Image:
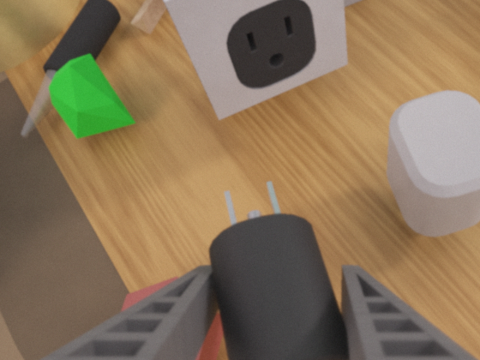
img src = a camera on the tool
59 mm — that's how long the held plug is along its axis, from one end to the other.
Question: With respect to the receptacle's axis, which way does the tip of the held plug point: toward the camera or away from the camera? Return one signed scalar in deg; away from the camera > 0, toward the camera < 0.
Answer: +8
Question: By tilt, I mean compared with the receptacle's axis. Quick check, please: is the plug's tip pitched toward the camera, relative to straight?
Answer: No
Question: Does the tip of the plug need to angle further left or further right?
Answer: Further left
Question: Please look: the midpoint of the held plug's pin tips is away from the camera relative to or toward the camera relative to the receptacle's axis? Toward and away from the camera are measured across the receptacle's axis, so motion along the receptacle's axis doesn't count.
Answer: Away
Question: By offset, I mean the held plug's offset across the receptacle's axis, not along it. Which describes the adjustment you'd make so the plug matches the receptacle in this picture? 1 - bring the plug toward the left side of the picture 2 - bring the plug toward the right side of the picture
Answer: 2
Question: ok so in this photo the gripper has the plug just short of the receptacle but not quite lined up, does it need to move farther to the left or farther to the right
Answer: farther to the right
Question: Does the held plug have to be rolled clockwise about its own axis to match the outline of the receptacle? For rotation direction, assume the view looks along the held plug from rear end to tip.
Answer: No
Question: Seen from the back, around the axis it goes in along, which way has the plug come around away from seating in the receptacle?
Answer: Clockwise
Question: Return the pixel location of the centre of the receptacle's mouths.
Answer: (273, 47)
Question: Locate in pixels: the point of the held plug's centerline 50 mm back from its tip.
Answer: (289, 352)
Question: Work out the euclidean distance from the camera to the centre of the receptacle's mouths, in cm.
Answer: 16.6 cm
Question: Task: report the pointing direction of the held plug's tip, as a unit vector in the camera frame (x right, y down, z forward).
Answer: [-0.26, -0.81, 0.52]
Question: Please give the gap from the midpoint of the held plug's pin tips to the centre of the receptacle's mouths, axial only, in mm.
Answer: 41.7 mm
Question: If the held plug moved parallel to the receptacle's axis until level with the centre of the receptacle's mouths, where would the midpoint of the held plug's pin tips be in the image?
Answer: (209, 107)
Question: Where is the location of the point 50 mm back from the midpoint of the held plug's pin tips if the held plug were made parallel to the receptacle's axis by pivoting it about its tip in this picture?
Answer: (317, 349)
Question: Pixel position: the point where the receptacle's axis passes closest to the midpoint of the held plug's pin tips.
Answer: (327, 141)
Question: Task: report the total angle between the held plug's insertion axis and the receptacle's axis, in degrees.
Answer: 11 degrees
